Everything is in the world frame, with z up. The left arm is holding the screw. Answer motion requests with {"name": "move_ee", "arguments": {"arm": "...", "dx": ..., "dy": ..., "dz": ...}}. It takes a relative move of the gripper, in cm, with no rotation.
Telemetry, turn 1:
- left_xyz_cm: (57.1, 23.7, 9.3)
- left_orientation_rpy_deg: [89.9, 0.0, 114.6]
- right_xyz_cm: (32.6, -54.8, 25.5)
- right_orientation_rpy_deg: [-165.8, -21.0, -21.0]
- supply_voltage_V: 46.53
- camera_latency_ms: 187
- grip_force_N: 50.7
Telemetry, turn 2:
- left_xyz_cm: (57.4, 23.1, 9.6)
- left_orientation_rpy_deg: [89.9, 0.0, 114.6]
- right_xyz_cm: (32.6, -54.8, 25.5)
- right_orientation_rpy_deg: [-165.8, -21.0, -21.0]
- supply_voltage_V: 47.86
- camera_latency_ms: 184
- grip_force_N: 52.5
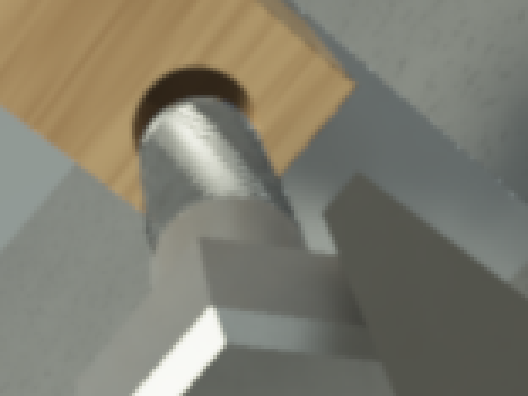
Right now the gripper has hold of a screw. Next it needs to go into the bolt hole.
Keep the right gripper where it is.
{"name": "move_ee", "arguments": {"arm": "right", "dx": 0.0, "dy": 0.0, "dz": 0.0}}
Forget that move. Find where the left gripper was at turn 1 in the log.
(57.1, 23.7, 9.3)
